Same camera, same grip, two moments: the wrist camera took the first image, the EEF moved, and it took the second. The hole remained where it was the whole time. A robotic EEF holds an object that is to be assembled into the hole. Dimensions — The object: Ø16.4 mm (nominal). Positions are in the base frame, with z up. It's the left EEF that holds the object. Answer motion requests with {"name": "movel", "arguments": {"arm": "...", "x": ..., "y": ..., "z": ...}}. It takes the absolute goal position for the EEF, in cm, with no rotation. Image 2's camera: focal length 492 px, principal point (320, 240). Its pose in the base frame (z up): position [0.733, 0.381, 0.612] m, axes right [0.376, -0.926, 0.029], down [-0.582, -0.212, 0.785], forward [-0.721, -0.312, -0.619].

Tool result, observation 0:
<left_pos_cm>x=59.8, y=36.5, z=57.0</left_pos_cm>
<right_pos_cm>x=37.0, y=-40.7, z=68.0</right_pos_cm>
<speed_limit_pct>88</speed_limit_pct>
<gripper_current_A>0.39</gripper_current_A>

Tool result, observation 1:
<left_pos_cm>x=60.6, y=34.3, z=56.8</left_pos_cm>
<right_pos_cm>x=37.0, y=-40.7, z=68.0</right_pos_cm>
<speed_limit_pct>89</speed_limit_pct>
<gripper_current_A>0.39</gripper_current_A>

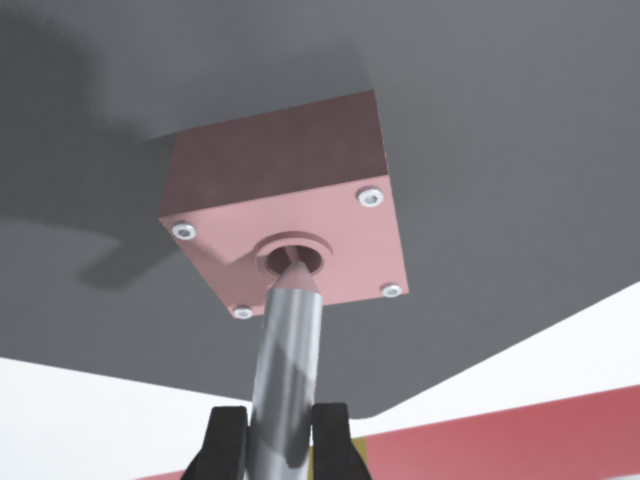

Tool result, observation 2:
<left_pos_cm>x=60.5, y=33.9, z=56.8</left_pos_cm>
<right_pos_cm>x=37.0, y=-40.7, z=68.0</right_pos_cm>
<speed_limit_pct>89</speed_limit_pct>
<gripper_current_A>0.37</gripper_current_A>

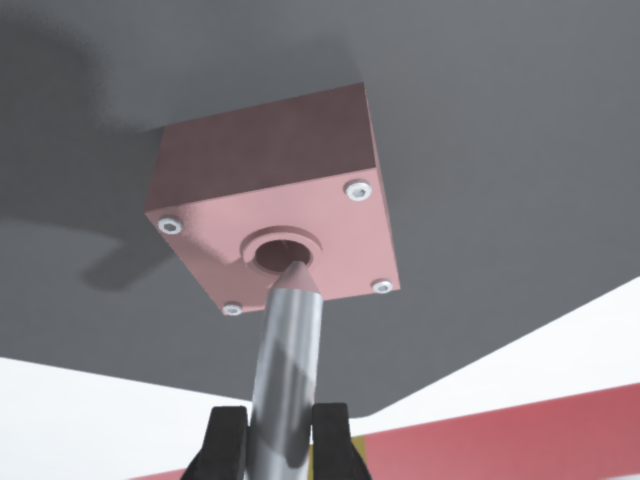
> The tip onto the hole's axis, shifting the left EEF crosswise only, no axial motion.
{"name": "movel", "arguments": {"arm": "left", "x": 60.3, "y": 34.3, "z": 56.8}}

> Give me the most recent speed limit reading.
89%
